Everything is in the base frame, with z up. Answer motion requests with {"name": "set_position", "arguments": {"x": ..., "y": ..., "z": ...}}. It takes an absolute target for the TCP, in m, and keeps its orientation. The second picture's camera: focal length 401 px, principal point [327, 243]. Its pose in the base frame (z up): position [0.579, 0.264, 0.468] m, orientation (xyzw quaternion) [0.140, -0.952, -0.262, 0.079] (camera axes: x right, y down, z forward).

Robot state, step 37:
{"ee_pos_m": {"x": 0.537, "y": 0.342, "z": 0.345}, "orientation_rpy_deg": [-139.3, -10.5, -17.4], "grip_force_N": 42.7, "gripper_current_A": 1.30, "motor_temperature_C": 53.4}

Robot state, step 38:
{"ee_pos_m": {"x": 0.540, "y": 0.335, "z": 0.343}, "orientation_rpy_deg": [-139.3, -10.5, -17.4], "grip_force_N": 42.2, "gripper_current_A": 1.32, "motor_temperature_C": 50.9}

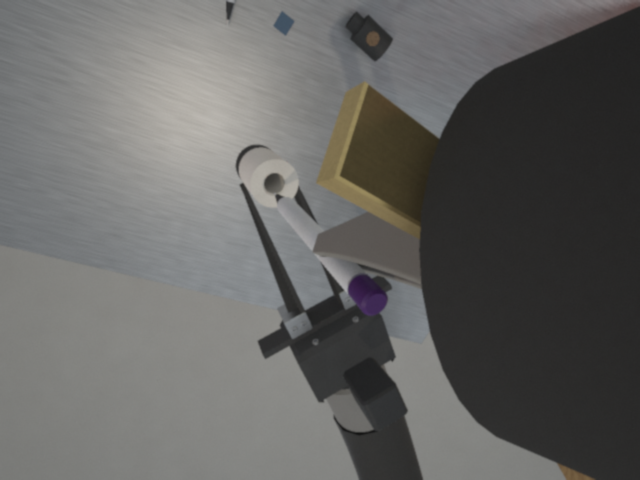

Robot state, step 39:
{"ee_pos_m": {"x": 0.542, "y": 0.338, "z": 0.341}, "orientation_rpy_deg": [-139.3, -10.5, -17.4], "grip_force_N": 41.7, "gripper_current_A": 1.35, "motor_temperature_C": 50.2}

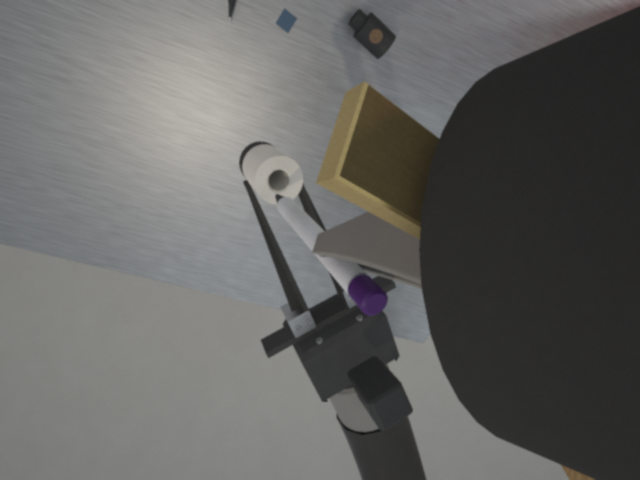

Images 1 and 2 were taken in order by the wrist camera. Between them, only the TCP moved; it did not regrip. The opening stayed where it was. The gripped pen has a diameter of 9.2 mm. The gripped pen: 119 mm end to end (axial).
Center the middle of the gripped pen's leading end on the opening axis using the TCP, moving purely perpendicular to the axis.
{"name": "set_position", "arguments": {"x": 0.541, "y": 0.331, "z": 0.339}}
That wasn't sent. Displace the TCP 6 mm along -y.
{"name": "set_position", "arguments": {"x": 0.542, "y": 0.332, "z": 0.341}}
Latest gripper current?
1.35 A
